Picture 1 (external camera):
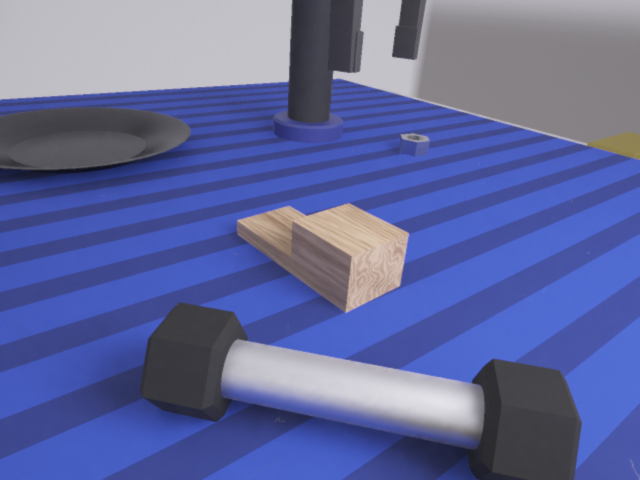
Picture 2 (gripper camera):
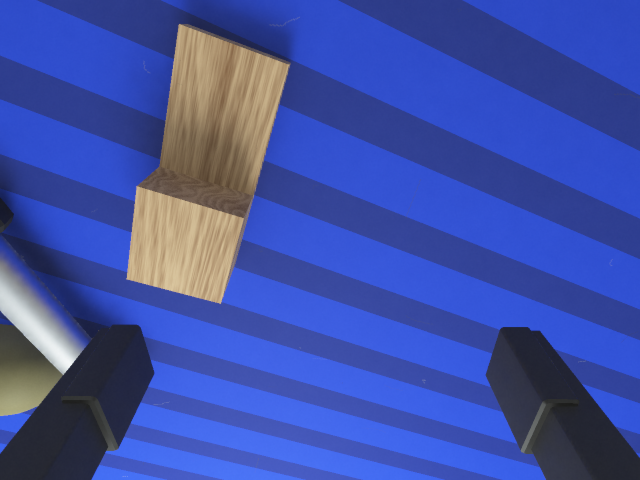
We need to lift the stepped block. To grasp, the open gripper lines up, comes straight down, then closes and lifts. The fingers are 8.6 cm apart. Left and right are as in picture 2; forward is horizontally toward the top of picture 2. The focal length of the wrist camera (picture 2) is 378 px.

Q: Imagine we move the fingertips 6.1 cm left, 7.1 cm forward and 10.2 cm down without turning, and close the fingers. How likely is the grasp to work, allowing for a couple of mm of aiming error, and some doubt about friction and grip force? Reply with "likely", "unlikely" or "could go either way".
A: unlikely

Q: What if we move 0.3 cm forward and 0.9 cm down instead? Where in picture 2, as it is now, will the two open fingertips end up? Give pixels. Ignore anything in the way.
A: [158, 317] and [481, 319]

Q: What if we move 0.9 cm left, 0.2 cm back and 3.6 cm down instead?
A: [165, 274] and [421, 276]

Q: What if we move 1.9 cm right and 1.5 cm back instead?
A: [229, 389] and [548, 391]

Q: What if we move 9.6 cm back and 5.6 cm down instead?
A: [235, 404] and [405, 405]
